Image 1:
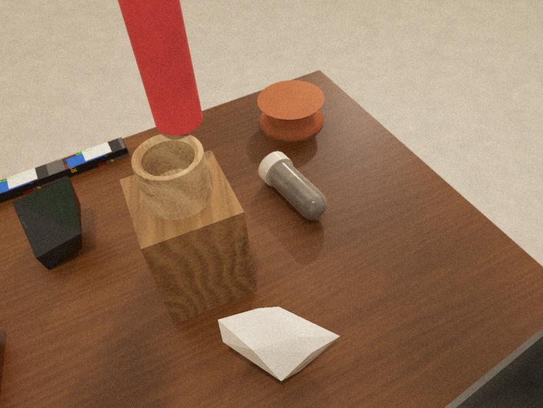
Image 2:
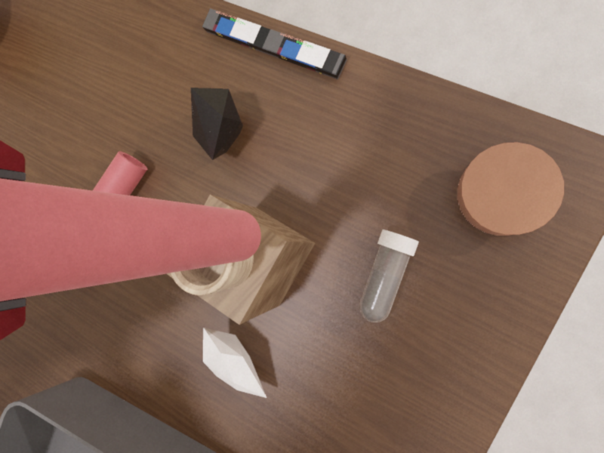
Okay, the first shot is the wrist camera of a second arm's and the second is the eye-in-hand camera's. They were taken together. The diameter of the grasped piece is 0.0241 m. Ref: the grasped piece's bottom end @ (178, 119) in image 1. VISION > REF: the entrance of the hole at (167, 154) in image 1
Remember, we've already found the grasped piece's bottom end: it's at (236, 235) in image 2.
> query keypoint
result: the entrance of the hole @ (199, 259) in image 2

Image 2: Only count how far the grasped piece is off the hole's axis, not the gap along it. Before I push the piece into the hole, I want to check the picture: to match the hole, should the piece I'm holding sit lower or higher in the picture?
lower
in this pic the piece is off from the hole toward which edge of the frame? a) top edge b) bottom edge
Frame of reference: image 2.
a
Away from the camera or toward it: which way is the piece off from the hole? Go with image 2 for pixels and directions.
toward
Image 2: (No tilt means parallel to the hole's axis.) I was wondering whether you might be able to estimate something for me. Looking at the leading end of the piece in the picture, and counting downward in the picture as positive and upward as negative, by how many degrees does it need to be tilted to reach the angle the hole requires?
+2°
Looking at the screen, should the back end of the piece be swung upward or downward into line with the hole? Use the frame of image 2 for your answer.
upward
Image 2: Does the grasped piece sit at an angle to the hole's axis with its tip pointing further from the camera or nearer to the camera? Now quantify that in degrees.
2 deg nearer
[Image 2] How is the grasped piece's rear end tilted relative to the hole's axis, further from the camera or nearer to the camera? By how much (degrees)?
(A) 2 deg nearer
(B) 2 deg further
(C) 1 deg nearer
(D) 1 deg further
B
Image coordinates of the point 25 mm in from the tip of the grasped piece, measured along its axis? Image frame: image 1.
(168, 77)
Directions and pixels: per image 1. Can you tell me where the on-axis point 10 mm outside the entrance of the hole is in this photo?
(162, 138)
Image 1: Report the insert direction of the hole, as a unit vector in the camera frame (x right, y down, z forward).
[0.06, 0.68, 0.73]
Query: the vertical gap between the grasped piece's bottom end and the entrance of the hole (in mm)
3
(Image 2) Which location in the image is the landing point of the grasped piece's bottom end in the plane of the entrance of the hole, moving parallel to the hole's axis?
(239, 235)
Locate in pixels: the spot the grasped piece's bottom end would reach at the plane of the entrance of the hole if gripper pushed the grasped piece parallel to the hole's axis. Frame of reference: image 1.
(180, 123)
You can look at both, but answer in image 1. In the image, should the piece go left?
Yes
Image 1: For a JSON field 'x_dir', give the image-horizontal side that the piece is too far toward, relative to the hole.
right
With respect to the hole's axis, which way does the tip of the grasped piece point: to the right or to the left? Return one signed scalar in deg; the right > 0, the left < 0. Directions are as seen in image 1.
0
